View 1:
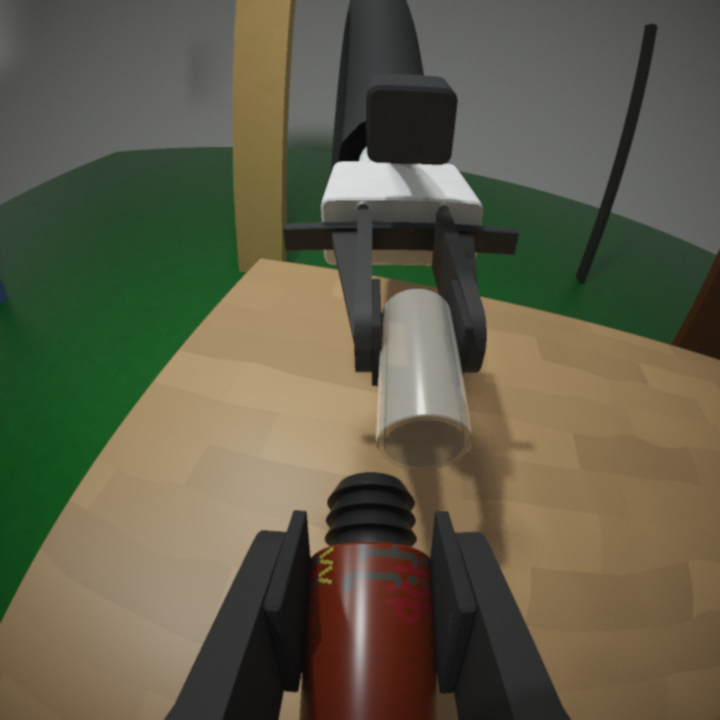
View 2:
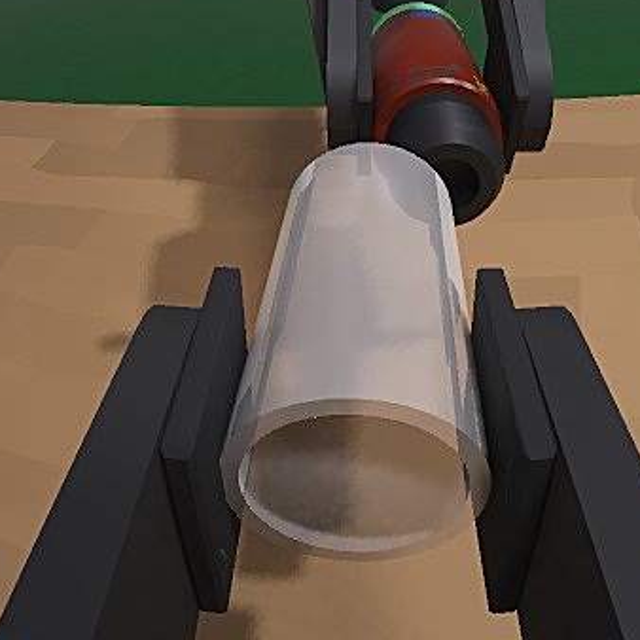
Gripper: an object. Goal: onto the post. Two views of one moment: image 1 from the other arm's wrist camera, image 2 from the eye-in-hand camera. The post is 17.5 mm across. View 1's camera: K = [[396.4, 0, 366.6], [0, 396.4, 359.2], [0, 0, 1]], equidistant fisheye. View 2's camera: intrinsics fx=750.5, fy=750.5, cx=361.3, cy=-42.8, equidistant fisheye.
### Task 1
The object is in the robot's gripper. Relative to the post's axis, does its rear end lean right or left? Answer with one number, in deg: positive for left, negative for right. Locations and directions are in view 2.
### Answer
2
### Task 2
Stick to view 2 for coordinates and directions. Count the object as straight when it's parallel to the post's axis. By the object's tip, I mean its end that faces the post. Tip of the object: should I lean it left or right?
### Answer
Left.
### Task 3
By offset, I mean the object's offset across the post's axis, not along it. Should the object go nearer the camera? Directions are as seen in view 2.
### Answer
No
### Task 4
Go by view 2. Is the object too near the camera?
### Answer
Yes
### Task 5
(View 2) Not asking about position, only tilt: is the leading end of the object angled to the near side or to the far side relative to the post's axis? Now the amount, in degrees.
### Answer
0°
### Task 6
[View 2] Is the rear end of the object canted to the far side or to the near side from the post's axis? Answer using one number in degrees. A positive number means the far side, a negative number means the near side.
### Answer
0
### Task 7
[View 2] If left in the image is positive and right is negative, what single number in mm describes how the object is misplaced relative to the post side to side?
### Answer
+11.3 mm
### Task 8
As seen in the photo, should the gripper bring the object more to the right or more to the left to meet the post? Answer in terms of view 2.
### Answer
It should bring it more to the right.
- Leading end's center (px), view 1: (424, 445)
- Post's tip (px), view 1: (371, 489)
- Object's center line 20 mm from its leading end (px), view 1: (420, 380)
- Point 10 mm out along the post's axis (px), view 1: (371, 449)
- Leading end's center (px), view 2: (369, 215)
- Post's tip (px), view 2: (449, 186)
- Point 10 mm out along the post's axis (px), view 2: (458, 220)
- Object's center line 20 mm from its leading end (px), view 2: (364, 305)
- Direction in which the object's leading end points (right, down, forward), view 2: [0.04, -0.17, 0.98]
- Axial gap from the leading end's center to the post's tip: 10.2 mm
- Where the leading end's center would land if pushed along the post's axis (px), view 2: (368, 180)
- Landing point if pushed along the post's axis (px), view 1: (428, 486)
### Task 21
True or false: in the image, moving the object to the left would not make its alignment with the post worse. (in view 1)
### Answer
True
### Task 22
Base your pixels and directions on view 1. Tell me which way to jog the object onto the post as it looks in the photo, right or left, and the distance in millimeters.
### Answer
Left, 11.6 millimeters
